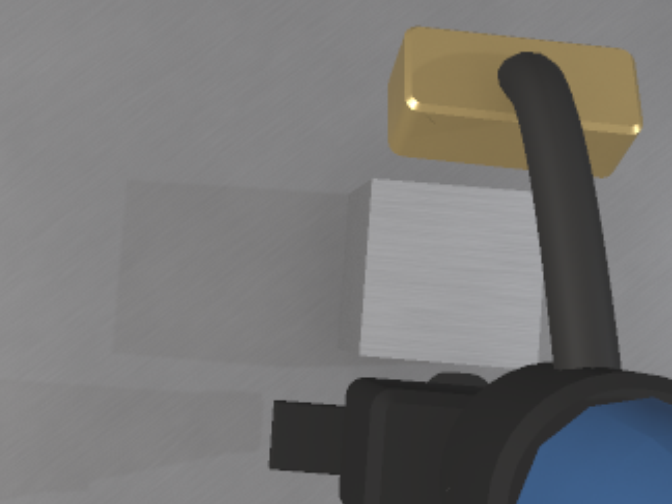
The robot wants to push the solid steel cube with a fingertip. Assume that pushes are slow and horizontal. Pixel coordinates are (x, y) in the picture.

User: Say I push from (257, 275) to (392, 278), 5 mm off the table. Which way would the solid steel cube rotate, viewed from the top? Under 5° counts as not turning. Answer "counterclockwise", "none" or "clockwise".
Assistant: none
